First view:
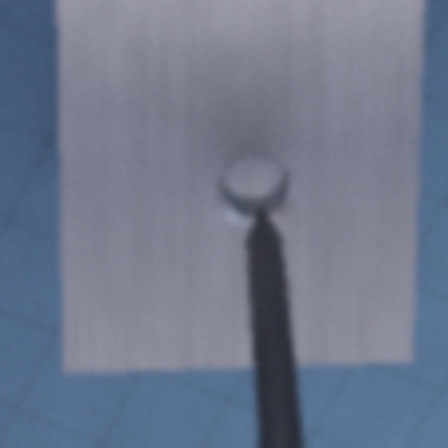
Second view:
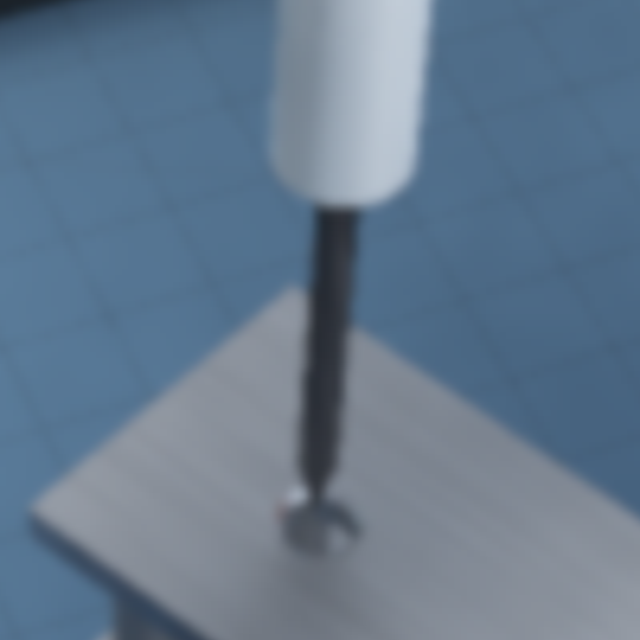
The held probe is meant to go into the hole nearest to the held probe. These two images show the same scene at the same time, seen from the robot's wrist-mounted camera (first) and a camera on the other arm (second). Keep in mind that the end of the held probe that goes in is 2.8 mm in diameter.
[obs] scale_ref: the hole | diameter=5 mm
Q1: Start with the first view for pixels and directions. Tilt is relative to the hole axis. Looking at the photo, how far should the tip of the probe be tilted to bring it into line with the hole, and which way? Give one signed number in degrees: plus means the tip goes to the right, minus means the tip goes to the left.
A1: -2°

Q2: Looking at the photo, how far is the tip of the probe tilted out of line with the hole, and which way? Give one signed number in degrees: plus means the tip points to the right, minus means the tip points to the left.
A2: 2°

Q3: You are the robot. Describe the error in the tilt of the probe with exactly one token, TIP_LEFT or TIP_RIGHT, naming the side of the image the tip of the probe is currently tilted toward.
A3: TIP_RIGHT
